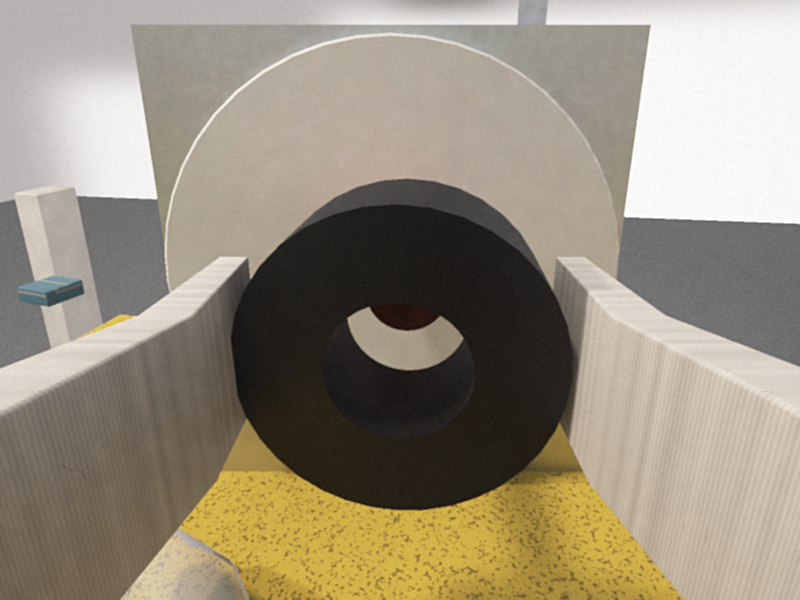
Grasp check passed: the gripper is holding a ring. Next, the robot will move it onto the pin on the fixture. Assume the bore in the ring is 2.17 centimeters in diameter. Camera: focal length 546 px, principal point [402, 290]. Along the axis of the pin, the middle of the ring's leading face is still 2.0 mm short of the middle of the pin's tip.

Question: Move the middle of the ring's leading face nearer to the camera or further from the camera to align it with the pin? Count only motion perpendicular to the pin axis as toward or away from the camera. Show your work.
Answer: Leading end at [407, 315], pin at [407, 293]
Gap along the axis ≈ 2.0 mm
Pushed straight on, it lands at [407, 311]
Its miss has a component of 18.6 px further from the camera
Scale that way ≈ 5.19 px/mm
Offset = 18.6 / 5.19 = 3.6 mm
Final answer: nearer
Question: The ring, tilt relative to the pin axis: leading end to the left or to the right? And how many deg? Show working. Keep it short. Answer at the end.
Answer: Leading end at [407, 315]
20 mm back along its center line: [398, 370]
If it were straight, that would be at [408, 369]
The difference has a component of 10.7 px to the left
At about 6.98 px/mm, that's 10.7 / 6.98 = 1.5 mm
Its back end leans asin(1.5 / 20) = 4° that way, so its leading end points to the right
Final answer: right, 4°
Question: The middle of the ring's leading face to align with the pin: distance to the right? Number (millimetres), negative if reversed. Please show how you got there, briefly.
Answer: Leading end at [407, 315], pin at [407, 293]
Gap along the axis ≈ 2.0 mm
Pushed straight on, it lands at [407, 311]
Its miss has a component of 0.5 px to the left
Scale that way ≈ 5.56 px/mm
Offset = 0.5 / 5.56 = 0.1 mm
Final answer: 0.1
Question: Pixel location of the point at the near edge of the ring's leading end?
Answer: [404, 178]
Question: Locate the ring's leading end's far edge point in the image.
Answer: [410, 431]
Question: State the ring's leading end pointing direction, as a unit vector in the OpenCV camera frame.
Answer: [0.08, -0.35, 0.93]
